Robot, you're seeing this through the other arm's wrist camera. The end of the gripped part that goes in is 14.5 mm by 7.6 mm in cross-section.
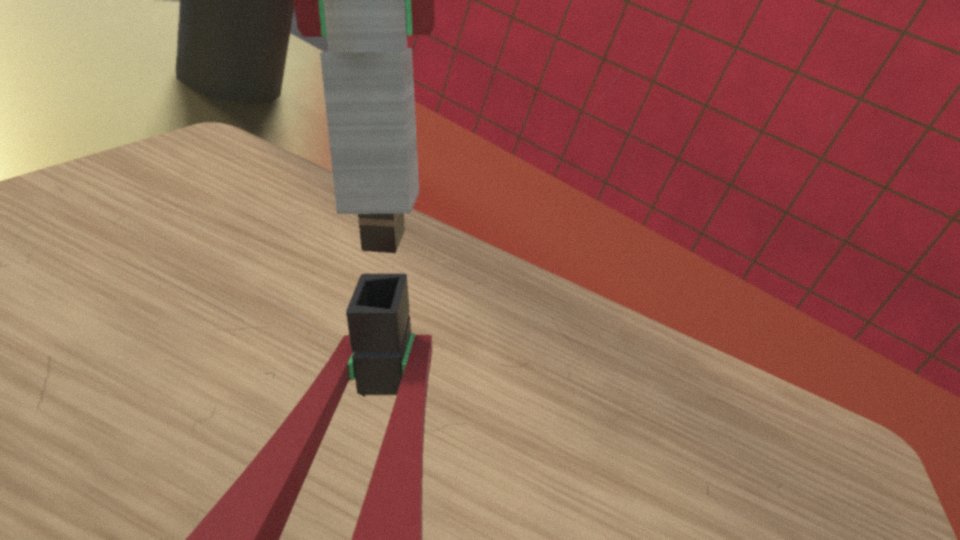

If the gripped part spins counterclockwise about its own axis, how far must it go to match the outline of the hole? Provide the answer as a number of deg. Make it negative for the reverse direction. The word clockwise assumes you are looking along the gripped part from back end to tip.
0
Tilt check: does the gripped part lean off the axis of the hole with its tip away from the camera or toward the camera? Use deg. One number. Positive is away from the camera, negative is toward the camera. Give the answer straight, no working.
-6
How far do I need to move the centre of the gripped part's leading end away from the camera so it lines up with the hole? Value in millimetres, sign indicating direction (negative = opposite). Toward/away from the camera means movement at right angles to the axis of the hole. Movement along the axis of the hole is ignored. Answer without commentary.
1.4
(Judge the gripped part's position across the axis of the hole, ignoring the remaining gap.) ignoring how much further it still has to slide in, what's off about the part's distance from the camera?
it's too close
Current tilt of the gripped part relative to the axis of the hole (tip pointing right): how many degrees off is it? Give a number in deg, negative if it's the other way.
-1
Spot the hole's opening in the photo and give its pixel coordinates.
(377, 292)
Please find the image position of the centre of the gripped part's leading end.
(383, 242)
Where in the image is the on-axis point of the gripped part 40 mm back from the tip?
(368, 49)
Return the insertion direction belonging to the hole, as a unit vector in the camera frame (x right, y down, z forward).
[0.01, 0.89, 0.46]
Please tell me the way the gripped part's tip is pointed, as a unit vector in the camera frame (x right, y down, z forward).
[0.01, 0.93, 0.37]
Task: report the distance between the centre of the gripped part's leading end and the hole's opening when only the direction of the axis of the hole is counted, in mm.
13.0 mm
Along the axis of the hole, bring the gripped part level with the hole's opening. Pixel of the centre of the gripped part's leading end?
(388, 294)
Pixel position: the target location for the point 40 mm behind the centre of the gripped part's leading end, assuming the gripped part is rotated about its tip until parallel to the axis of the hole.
(365, 51)
